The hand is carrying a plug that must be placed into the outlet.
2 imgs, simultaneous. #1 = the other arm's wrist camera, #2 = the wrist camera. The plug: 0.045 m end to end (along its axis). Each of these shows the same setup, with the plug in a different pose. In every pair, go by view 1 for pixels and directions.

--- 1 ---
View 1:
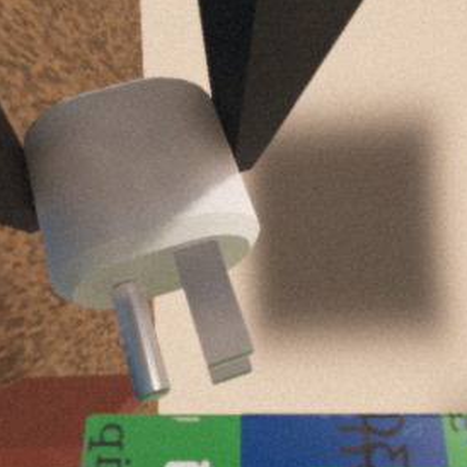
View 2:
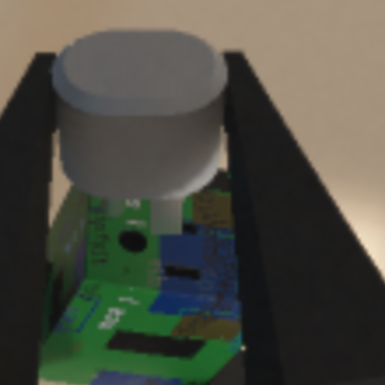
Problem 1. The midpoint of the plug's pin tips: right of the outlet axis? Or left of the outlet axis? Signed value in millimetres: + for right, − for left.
-6
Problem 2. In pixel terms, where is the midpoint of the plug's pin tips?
(196, 383)

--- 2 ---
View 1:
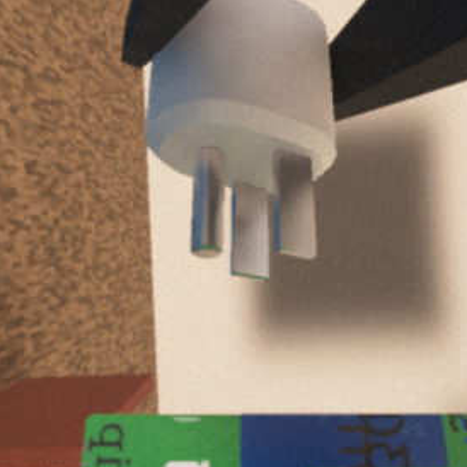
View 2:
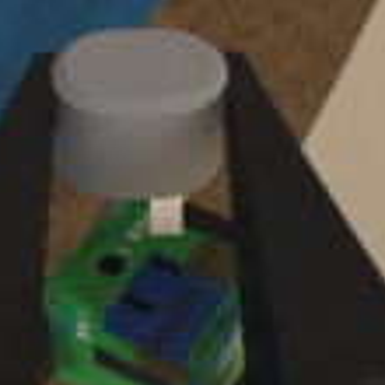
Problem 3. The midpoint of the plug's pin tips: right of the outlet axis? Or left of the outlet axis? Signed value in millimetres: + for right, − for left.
0
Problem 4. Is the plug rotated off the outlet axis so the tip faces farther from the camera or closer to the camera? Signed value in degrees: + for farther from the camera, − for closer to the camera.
1.9
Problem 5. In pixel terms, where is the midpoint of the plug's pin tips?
(242, 261)
